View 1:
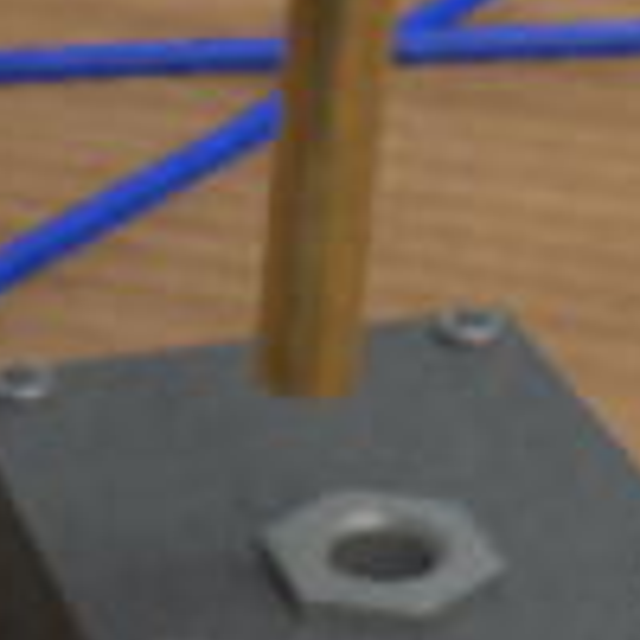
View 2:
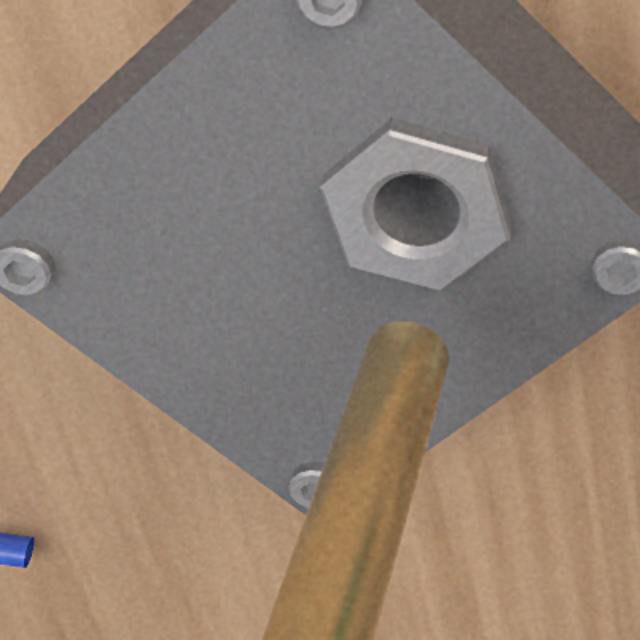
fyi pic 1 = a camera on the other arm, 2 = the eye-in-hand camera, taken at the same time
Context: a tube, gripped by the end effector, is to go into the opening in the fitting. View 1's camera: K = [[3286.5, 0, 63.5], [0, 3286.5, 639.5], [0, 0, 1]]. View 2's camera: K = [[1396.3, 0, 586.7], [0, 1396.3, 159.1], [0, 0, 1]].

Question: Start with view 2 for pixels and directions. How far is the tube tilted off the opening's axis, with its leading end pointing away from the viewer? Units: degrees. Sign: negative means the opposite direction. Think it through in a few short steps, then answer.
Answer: Leading end at (408, 355)
30 mm back along its center line: (337, 581)
If it were straight, that would be at (366, 588)
The difference has a component of 1.1 px toward the viewer
At about 8.42 px/mm, that's 1.1 / 8.42 = 0.1 mm
Its rear end leans asin(0.1 / 30) = 0° that way
Answer: 0

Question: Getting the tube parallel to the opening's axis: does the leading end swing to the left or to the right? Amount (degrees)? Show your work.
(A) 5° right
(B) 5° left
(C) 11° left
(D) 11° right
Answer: Leading end at (408, 355)
30 mm back along its center line: (337, 581)
If it were straight, that would be at (366, 588)
The difference has a component of 30.7 px to the left
At about 12.25 px/mm, that's 30.7 / 12.25 = 2.5 mm
Its rear end leans asin(2.5 / 30) = 5° that way, so its leading end points to the right
Answer: B

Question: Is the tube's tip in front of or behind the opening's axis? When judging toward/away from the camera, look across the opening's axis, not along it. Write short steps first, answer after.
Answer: View 2: leading end at (408, 355), opening at (415, 215)
View 1: leading end at (303, 379), opening at (381, 546)
Let g be the gap along the axis, d the offset away from view 2's camera, and s the offset to the right in view 2
s ≈ 1.8 mm
In view 2 it looks 13.9 mm out along the axis: 0.56 g + 0.83 d - 0.01 s = 13.9
In view 1 it looks 13.2 mm out along the axis: 0.86 g + 0.27 d - 0.43 s = 13.2
Solving: g = 13.9 mm, d = 7.4 mm
Answer: behind

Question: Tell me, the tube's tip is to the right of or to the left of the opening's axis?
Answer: right

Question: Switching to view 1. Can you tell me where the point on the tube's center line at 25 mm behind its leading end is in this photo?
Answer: (332, 87)

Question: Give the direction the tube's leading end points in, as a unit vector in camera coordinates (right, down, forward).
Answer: [-0.06, 0.87, 0.48]

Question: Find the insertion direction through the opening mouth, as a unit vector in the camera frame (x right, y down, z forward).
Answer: [0.00, 0.84, 0.54]

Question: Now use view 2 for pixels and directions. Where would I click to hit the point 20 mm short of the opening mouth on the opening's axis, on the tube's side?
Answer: (392, 333)

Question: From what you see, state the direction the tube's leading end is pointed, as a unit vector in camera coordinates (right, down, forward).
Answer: [0.08, -0.50, 0.86]

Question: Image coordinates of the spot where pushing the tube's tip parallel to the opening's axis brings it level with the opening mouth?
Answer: (422, 273)

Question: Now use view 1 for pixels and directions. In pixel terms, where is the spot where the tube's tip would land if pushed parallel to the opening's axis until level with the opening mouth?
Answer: (297, 527)
